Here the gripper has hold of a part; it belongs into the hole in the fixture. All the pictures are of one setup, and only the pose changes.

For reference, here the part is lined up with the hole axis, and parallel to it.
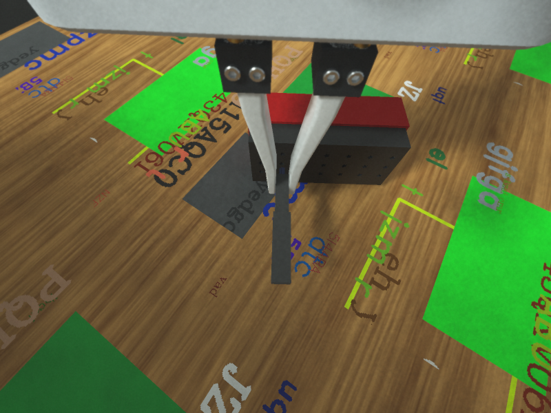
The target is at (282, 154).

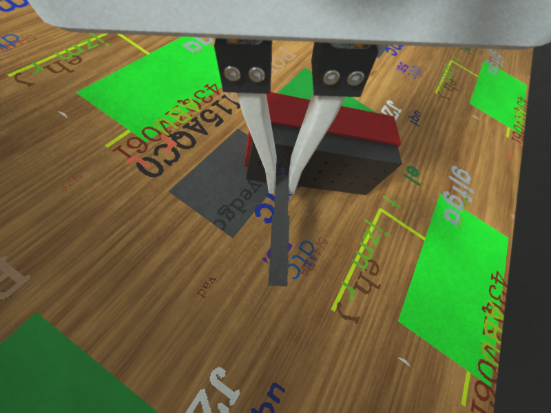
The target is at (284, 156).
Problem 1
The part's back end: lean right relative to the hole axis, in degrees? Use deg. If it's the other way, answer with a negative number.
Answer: -1.6
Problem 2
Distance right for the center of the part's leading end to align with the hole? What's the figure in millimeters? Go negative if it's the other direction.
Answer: 0.9
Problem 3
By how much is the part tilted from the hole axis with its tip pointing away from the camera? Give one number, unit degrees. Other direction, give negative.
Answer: -6.6
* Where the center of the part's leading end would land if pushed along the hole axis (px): (282, 154)
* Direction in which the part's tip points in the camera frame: [0.05, -0.94, 0.33]

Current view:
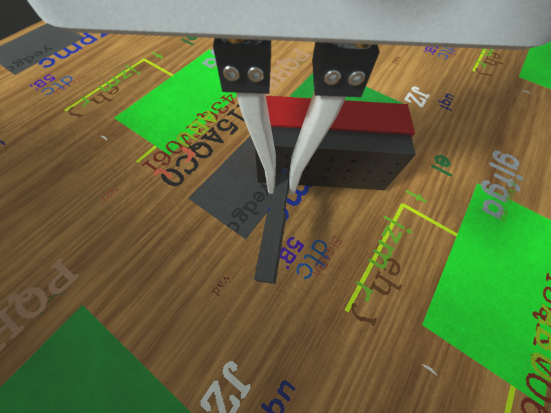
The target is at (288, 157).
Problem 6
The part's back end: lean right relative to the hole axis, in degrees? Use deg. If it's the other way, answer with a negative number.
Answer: -6.1
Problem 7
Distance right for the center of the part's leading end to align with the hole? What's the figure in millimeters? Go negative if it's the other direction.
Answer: 1.8
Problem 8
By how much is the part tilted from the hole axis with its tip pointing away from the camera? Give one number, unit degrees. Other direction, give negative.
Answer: 0.2
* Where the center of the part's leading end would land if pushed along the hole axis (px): (285, 154)
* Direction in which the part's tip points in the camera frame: [0.16, -0.89, 0.43]

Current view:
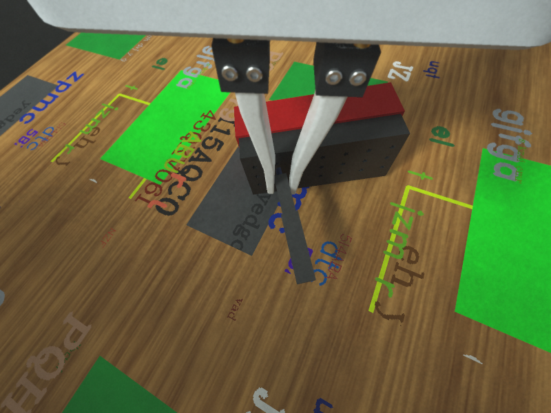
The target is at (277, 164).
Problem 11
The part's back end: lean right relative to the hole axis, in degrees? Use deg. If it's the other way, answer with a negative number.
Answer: 5.1
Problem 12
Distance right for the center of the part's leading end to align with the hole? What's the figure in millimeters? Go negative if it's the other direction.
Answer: -0.4
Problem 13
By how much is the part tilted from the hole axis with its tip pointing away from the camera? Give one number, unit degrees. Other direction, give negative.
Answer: -3.7
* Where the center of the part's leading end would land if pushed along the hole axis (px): (277, 165)
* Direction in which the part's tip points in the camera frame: [-0.20, -0.90, 0.39]

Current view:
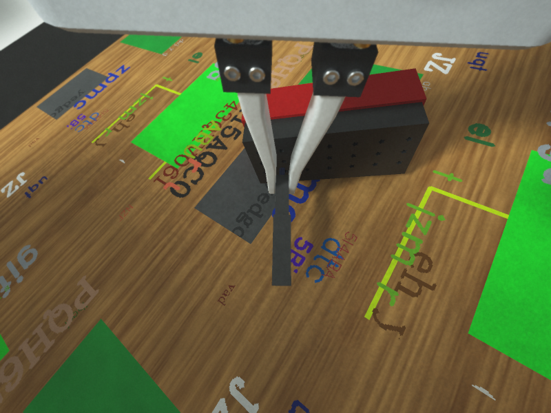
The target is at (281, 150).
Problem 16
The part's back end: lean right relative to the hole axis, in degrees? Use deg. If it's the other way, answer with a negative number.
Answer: 1.4
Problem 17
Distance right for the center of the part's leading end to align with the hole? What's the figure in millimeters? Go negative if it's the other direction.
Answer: -1.1
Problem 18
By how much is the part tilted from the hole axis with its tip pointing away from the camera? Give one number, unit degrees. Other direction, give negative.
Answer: -7.1
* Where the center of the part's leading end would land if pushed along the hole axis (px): (282, 159)
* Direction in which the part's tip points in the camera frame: [0.02, -0.94, 0.35]

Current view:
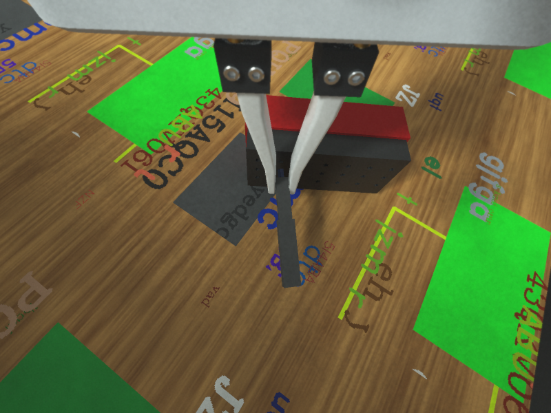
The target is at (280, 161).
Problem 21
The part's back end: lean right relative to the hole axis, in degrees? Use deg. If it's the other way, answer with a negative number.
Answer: 6.4
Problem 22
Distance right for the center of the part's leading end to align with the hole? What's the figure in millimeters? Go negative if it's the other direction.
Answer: 0.0
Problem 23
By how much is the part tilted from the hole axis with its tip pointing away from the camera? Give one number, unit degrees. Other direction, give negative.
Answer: -15.1
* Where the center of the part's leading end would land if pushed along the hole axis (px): (280, 161)
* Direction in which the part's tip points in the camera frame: [-0.09, -0.99, 0.15]

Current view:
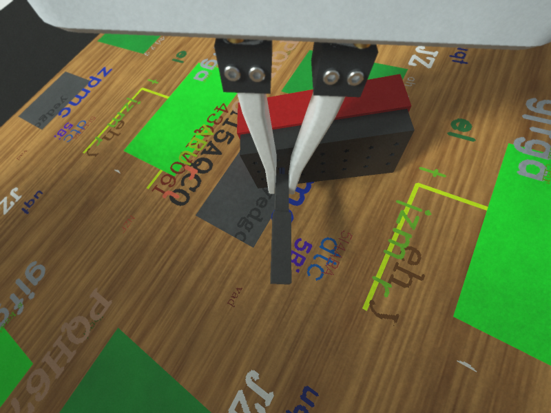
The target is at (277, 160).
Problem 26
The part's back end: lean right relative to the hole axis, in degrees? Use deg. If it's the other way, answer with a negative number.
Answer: -3.1
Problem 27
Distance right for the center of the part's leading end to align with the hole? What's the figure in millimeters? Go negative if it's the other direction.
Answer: -3.1
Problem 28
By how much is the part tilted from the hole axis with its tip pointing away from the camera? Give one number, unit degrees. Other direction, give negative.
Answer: 2.2
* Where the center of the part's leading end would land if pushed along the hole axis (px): (281, 160)
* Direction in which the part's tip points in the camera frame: [0.02, -0.90, 0.43]

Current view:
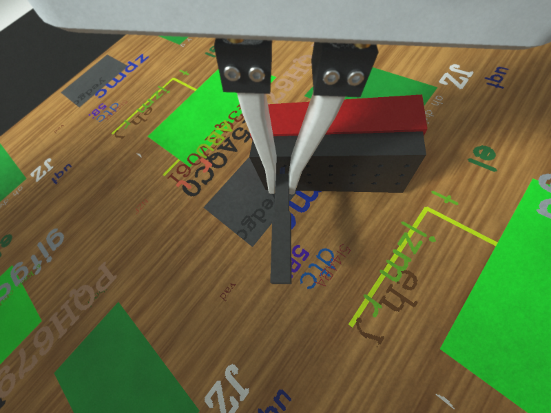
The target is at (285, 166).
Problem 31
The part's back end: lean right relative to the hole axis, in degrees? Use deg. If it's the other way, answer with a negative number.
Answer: 5.6
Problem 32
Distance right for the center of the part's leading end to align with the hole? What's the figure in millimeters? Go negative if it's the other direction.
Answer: 1.7
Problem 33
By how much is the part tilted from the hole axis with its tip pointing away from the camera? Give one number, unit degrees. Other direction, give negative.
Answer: 3.0
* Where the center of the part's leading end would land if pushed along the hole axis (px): (283, 163)
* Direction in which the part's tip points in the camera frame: [0.02, -0.90, 0.43]
